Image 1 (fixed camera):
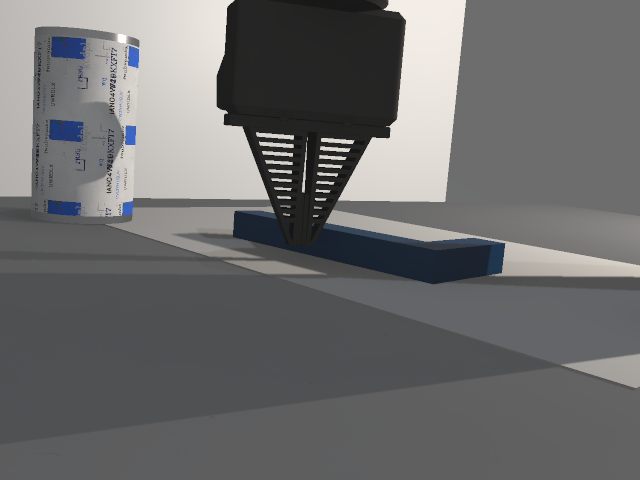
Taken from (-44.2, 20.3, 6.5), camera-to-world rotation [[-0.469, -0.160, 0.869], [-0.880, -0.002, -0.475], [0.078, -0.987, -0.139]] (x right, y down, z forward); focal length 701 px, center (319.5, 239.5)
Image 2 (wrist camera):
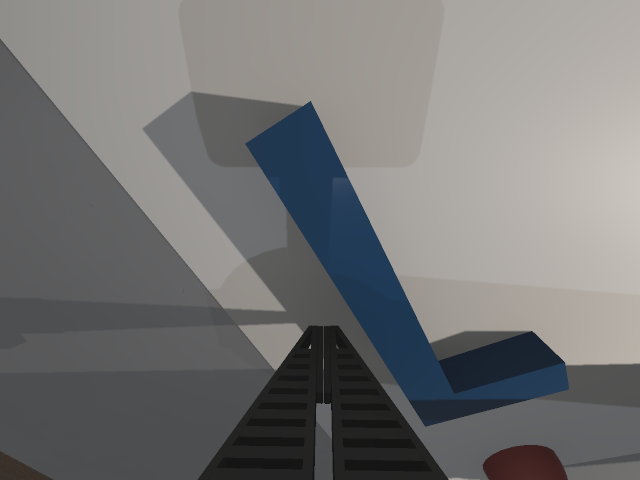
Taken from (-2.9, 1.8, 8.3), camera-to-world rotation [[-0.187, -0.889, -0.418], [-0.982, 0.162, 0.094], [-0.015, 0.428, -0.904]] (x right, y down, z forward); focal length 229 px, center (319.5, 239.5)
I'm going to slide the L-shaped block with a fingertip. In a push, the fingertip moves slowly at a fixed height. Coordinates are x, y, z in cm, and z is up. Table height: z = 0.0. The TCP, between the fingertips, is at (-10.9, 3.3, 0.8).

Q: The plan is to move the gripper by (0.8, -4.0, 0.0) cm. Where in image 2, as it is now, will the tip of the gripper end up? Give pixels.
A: (415, 305)

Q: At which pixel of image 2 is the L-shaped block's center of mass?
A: (413, 323)

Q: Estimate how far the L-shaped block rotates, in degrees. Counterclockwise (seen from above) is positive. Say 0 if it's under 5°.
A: -17
